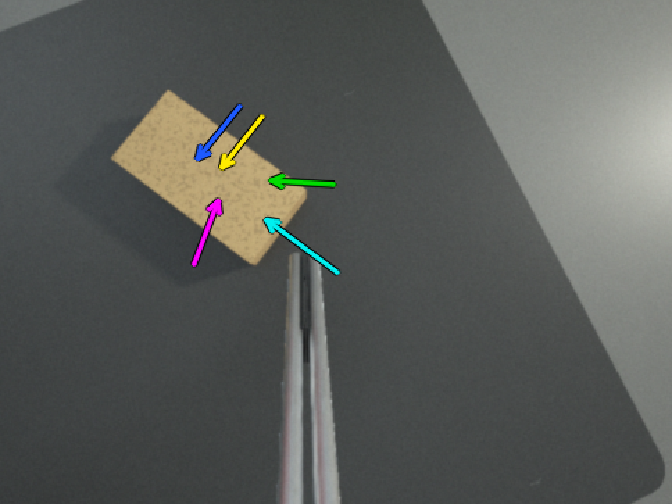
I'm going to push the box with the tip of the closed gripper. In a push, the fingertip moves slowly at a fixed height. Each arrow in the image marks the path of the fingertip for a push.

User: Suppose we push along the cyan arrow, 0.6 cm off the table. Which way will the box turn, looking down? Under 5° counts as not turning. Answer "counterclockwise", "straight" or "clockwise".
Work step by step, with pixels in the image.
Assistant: The push goes from (337, 272) to (266, 219).
In the image, it goes mostly left.
The center of mass is at (213, 179).
The push's line passes through the center of mass.
Pushing left, through the center of mass, slides it with almost no turn.
Answer: straight
